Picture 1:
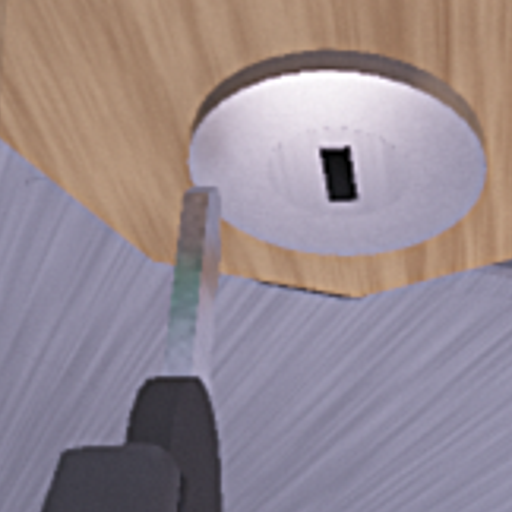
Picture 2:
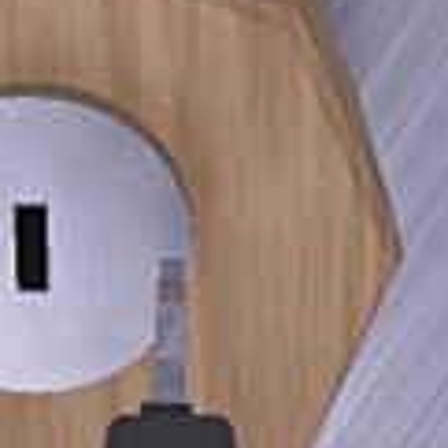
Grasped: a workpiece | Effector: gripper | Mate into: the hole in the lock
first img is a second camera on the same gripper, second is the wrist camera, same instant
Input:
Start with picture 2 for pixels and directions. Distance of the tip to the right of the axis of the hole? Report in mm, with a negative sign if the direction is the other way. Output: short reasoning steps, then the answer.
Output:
Tip at (173, 270), hole at (31, 247)
Gap along the axis ≈ 2.4 mm
Pushed straight in, it lands at (173, 253)
Its miss has a component of 141.3 px to the right
Scale that way ≈ 11.16 px/mm
Offset = 141.3 / 11.16 = 12.7 mm
Answer: 12.7
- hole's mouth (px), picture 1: (339, 174)
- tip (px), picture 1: (207, 194)
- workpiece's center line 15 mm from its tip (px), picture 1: (193, 327)
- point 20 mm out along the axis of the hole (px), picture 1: (333, 353)
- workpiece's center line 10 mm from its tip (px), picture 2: (170, 350)
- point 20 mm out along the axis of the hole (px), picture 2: (1, 412)
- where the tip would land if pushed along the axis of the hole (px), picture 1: (209, 174)

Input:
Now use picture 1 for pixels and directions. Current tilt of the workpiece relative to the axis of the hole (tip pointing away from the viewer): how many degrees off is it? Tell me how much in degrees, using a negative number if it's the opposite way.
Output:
1
